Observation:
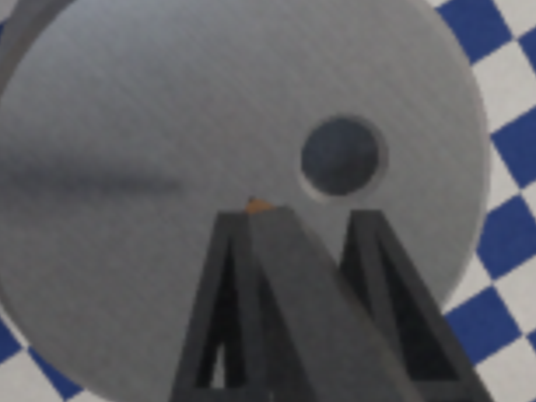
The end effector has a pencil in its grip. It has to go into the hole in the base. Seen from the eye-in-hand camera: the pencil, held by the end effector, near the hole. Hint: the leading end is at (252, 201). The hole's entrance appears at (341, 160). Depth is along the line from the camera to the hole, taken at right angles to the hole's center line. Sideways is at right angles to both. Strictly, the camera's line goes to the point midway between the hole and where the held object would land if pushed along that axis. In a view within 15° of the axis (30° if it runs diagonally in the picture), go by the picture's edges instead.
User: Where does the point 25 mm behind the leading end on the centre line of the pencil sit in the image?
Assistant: (278, 258)
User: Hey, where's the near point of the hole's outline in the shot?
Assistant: (322, 127)
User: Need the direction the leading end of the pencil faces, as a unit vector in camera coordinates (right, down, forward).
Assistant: [-0.08, -0.11, 0.99]
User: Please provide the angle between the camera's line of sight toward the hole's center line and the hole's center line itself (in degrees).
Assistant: 22
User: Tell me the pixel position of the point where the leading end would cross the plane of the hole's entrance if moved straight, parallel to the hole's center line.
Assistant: (244, 185)
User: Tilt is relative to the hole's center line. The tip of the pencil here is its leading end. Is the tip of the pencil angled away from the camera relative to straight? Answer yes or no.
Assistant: yes
